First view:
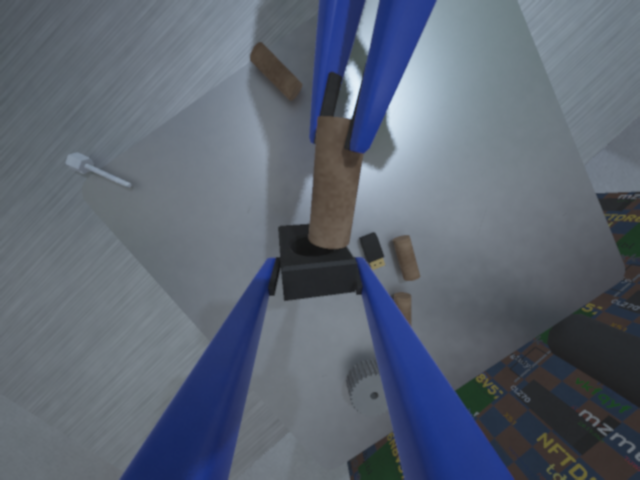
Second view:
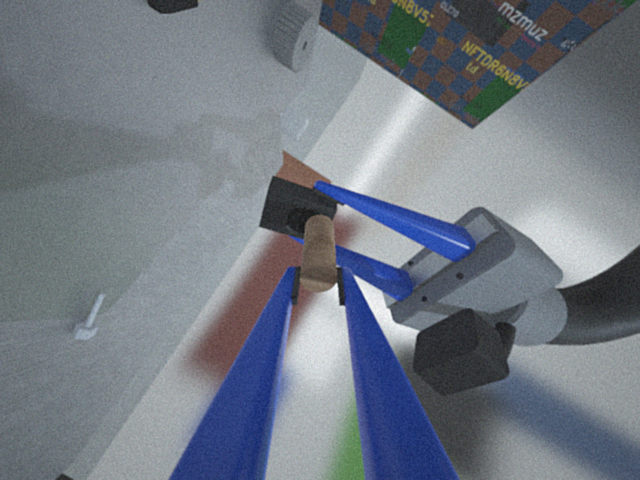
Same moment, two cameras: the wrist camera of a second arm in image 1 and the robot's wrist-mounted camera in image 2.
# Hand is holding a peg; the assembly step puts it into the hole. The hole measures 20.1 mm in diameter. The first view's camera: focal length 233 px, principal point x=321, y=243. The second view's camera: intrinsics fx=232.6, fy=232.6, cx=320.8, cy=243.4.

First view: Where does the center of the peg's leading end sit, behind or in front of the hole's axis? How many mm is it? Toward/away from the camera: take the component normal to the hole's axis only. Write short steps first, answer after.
The first view: tip at x=329, y=239, hole at x=312, y=243
The second view: tip at x=319, y=227, hole at x=302, y=222
Let g be the gap along the axis, d the offset away from the first view's camera, and s the offset to the right in the first view
s ≈ 6.9 mm
In the first view it looks 1.8 mm out along the axis: 0.88 g + 0.47 d - 0.02 s = 1.8
In the second view it looks 10.6 mm across the axis (right is positive): -0.92 d + 0.39 s = 10.6
Solving: g = 6.8 mm, d = -8.6 mm
Answer: in front, 8.6 mm
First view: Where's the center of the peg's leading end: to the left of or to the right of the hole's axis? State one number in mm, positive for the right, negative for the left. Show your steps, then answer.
Tip at x=329, y=239, hole at x=312, y=243
Gap along the axis ≈ 6.7 mm
Pushed straight in, it lands at x=328, y=253
Its miss has a component of 15.9 px to the right
Scale that way ≈ 2.3 px/mm
Offset = 15.9 / 2.3 = 6.9 mm
Answer: 6.9
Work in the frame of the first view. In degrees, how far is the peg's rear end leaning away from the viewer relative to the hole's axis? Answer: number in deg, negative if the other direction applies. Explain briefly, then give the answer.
Tip at x=329, y=239
30 mm back along its center line: x=338, y=161
If it were straight, that would be at x=330, y=161
The difference has a component of 0.6 px away from the viewer
At about 0.48 px/mm, that's 0.6 / 0.48 = 1.2 mm
Its rear end leans asin(1.2 / 30) = 2° that way, so its tip points toward the viewer
Answer: 2
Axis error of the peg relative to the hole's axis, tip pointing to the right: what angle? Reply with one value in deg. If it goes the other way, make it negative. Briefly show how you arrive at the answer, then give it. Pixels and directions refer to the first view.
Tip at x=329, y=239
30 mm back along its center line: x=338, y=161
If it were straight, that would be at x=330, y=161
The difference has a component of 7.7 px to the right
At about 2.87 px/mm, that's 7.7 / 2.87 = 2.7 mm
Its rear end leans asin(2.7 / 30) = 5° that way, so its tip points to the left
Answer: -5
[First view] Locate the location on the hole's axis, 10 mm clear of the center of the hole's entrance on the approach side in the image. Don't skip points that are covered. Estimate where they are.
x=312, y=223
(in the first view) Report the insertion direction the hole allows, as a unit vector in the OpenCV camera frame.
[0.00, 0.88, 0.47]
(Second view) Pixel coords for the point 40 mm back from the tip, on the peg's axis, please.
x=318, y=275
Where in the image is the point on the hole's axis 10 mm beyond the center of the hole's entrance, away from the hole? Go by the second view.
x=300, y=232
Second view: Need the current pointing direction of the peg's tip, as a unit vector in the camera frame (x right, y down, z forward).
[0.00, -0.61, 0.80]
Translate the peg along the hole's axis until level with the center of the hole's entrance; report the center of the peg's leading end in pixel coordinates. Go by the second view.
x=319, y=220
